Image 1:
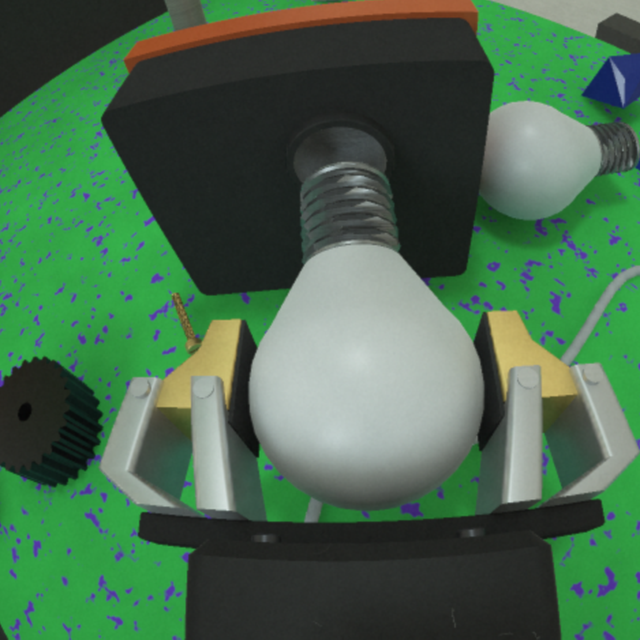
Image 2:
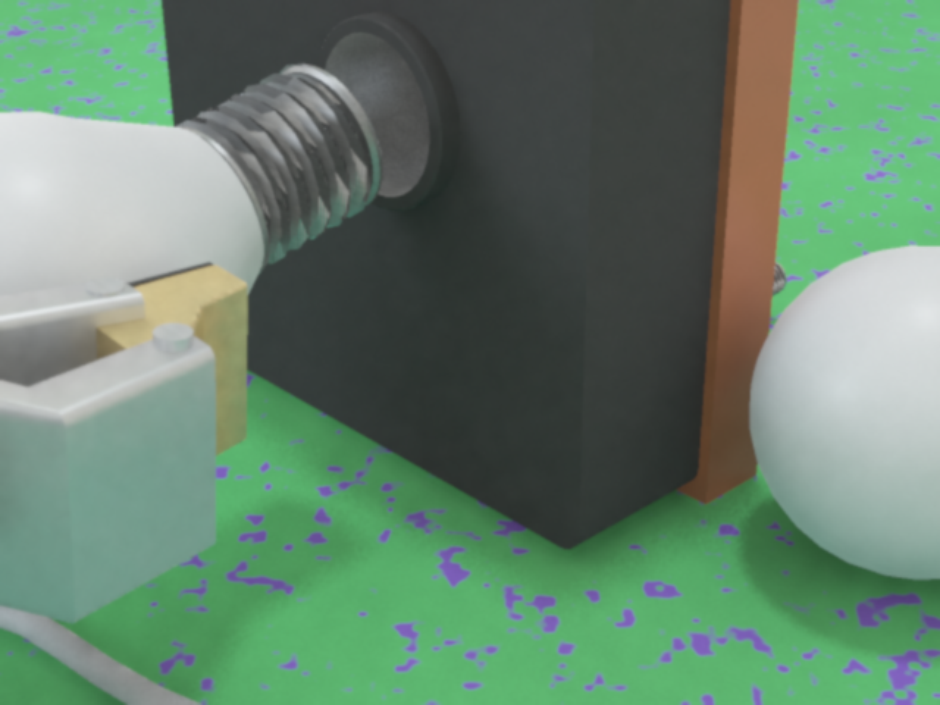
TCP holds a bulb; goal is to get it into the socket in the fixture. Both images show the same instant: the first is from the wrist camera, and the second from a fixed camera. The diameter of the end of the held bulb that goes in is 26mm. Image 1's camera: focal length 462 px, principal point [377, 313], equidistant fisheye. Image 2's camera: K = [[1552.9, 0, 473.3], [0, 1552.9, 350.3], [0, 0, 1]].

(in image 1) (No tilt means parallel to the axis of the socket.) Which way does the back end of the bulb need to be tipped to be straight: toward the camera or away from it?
The back end needs to be tipped toward the camera.
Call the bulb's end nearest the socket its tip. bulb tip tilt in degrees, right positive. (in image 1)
-4.1
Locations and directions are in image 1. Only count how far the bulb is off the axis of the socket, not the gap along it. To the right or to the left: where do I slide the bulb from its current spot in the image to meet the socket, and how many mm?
To the left, 1 mm
